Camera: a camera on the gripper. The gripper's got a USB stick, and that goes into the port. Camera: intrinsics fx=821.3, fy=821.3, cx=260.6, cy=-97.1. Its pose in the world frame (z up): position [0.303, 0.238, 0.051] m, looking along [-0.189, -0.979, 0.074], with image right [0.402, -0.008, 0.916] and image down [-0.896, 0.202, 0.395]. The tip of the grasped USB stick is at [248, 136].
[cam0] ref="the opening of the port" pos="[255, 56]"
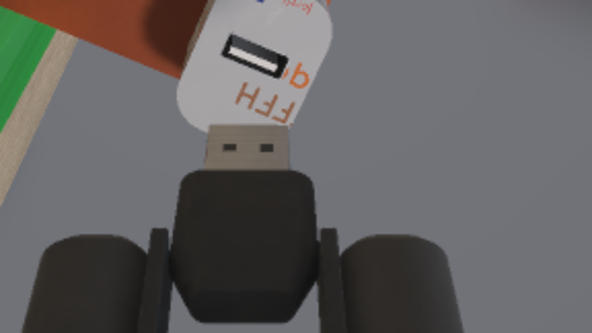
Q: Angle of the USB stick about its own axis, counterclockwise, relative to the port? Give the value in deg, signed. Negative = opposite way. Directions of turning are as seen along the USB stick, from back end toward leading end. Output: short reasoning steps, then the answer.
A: Across its leading end, its midline runs from [209, 136] to [288, 136]
Matched to the port, that would run from [212, 122] to [285, 149]
So it's rolled about 24° counterclockwise
Answer: 24
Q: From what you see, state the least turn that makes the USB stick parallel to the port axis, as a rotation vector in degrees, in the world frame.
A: [-3, 0, -9]
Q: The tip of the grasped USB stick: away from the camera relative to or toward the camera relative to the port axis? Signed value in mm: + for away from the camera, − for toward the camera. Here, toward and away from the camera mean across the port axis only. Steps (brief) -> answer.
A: Leading end at [248, 136], port at [255, 56]
Gap along the axis ≈ 33.7 mm
Pushed straight in, it lands at [251, 54]
Its miss has a component of 1.7 px toward the camera
Scale that way ≈ 4.97 px/mm
Offset = 1.7 / 4.97 = 0.3 mm
Answer: -0.3
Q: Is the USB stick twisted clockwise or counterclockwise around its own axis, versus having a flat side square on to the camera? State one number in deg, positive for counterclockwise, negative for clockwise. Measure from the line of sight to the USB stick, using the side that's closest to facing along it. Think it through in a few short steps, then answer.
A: Across its leading end, its midline runs from [209, 136] to [288, 136]
Square to the camera, that would run from [209, 134] to [288, 137]
So it's rolled about 2° counterclockwise
Answer: 2
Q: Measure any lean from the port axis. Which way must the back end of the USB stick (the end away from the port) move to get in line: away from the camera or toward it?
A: Toward it
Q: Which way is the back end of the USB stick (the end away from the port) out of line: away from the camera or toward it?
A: Away from the camera
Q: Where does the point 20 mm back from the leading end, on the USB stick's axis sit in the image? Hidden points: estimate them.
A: [245, 232]
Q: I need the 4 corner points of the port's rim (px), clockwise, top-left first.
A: [230, 32], [289, 57], [279, 80], [220, 55]
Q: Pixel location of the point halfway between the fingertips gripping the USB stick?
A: [244, 254]
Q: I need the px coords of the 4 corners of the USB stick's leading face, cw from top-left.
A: [208, 123], [288, 123], [288, 148], [209, 148]
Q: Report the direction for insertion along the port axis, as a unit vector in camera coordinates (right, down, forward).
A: [0.00, -0.18, 0.98]
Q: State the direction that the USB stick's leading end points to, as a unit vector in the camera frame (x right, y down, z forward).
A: [0.01, -0.35, 0.94]
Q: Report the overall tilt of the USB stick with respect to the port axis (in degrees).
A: 10°
